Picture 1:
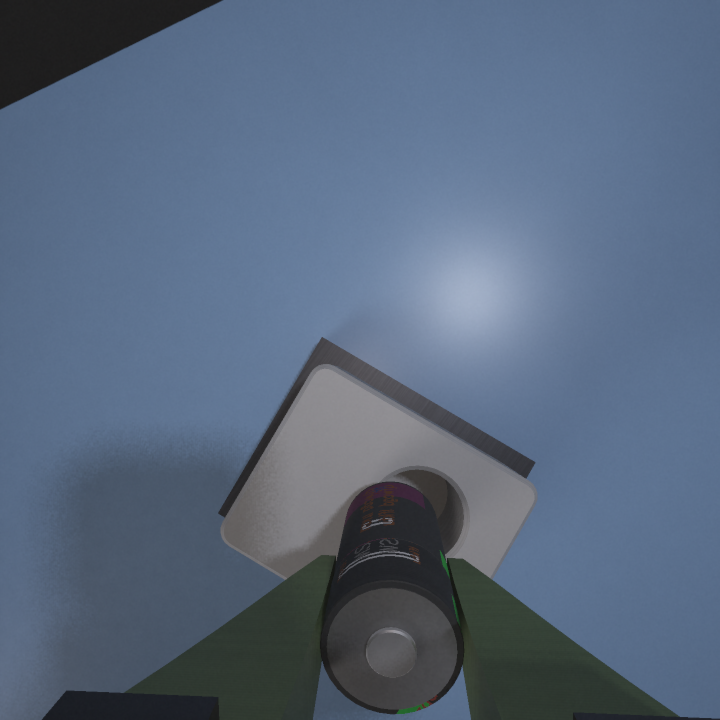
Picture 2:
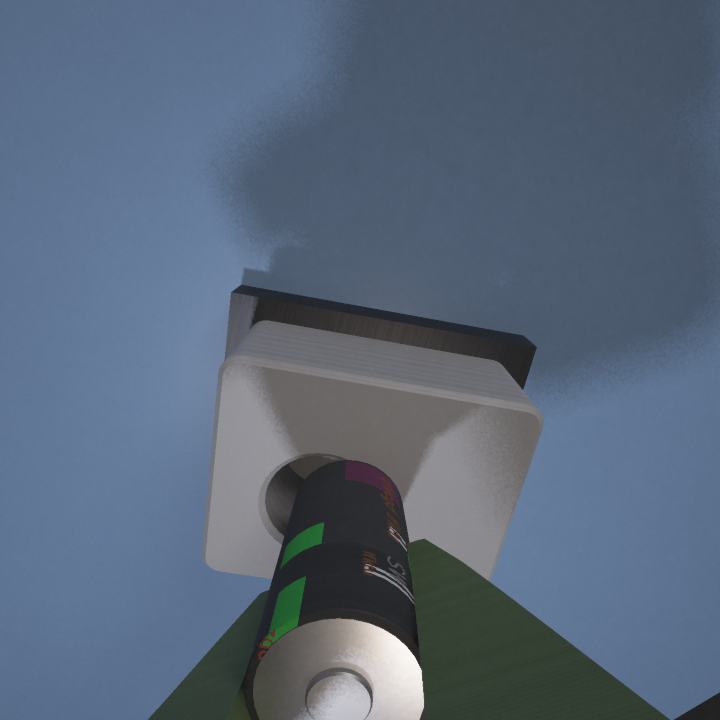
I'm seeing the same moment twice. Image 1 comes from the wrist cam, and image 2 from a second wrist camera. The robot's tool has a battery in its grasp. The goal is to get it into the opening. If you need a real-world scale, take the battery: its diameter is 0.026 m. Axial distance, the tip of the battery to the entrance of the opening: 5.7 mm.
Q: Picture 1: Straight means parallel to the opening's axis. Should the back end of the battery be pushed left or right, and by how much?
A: Right, 4.7°
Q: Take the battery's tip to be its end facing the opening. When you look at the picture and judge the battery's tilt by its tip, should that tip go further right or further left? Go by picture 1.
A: The tip should go further left.
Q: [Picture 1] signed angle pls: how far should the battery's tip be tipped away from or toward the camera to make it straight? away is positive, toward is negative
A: +6.6°
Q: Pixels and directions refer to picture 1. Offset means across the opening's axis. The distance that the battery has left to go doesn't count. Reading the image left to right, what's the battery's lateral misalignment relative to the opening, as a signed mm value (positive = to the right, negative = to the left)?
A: -8 mm
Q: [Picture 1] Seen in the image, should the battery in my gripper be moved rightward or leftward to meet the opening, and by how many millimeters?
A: Rightward, 8 mm
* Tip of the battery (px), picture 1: (391,525)
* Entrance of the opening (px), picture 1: (417,518)
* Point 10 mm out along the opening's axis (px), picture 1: (421,529)
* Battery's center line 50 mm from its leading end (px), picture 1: (391,649)
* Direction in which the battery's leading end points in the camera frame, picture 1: [0.06, -0.11, 0.99]
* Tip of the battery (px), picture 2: (348,510)
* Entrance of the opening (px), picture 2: (319,507)
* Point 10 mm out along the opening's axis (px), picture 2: (315,533)
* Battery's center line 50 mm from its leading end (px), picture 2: (339,694)
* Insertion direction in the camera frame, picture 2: [0.00, -0.33, 0.94]
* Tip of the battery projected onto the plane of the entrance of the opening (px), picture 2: (348,496)
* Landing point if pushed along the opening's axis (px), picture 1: (390,519)
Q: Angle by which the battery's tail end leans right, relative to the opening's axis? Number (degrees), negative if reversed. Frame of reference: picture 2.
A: -0.6
